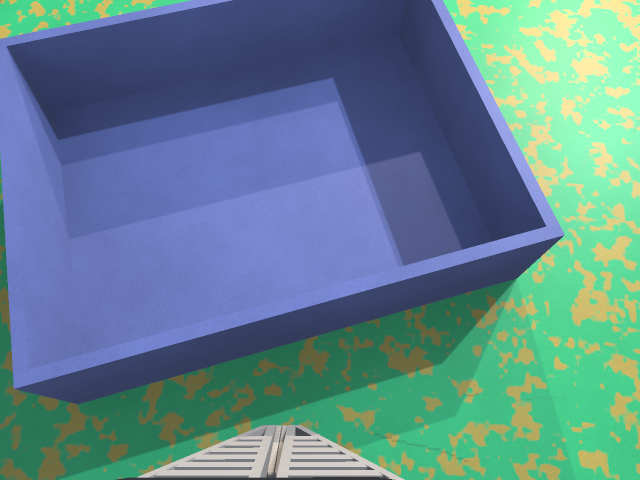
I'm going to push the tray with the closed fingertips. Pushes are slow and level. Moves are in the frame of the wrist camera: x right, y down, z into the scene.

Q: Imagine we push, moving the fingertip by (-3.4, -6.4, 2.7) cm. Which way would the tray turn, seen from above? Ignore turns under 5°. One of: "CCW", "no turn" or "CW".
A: CW

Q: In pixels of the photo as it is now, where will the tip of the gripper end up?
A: (190, 222)

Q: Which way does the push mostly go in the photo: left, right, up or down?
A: up

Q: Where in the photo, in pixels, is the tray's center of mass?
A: (263, 171)

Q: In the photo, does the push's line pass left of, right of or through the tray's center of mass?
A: Left of it

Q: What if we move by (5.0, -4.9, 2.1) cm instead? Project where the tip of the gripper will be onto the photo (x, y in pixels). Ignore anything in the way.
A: (431, 267)

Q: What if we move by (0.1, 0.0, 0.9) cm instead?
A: (288, 422)
